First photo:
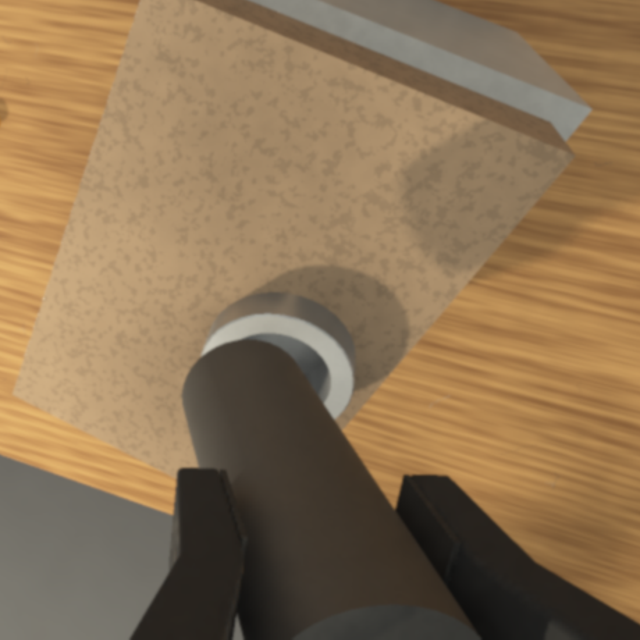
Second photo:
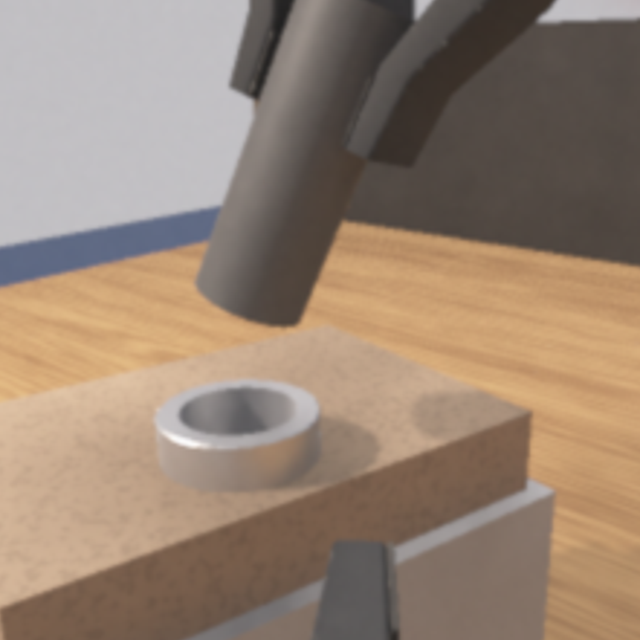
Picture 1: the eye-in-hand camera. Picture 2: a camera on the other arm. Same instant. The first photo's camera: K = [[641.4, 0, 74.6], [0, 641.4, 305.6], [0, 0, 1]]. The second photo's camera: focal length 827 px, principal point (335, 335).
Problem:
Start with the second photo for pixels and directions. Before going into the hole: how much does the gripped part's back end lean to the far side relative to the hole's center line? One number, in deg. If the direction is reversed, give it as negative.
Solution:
-5
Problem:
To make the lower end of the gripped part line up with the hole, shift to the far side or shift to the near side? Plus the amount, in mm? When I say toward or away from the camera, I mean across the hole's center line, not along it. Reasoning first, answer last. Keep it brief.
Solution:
The second photo: tip at (248, 300), hole at (238, 409)
The first photo: tip at (242, 394), hole at (273, 378)
Let g be the gap along the axis, d the offset away from the second photo's camera, and s the offset to the right in the second photo
s ≈ 3.9 mm
In the second photo it looks 26.8 mm out along the axis: 0.92 g + 0.4 d = 26.8
In the first photo it looks 5.1 mm out along the axis: 0.61 g - 0.57 d - 0.55 s = 5.1
Solving: g = 23.7 mm, d = 12.6 mm
So: 12.6 mm to the near side
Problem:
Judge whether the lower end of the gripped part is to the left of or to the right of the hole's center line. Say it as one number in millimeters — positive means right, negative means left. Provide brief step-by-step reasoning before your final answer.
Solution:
Tip at (248, 300), hole at (238, 409)
Gap along the axis ≈ 23.7 mm
Pushed straight in, it lands at (253, 389)
Its miss has a component of 15.8 px right
Scale that way ≈ 4.05 px/mm
Offset = 15.8 / 4.05 = 3.9 mm
So: 3.9
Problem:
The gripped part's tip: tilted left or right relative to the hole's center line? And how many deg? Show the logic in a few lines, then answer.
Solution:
Tip at (248, 300)
50 mm back along its center line: (323, 106)
If it were straight, that would be at (238, 88)
The difference has a component of 84.1 px right
At about 4.41 px/mm, that's 84.1 / 4.41 = 19.1 mm
Its back end leans asin(19.1 / 50) = 22° that way, so its tip points left
So: 22° left
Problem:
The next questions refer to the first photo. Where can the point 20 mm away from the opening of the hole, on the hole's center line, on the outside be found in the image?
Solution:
(263, 428)
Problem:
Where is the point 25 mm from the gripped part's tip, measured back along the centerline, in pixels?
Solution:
(271, 458)
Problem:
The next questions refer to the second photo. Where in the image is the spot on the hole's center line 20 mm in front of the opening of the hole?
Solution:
(234, 331)
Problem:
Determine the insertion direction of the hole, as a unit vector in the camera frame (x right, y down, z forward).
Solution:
[0.01, 0.95, 0.32]
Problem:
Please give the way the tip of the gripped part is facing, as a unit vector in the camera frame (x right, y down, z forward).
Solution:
[-0.38, 0.86, 0.33]
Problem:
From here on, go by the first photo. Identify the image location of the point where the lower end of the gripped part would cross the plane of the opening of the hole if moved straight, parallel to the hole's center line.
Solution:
(257, 337)
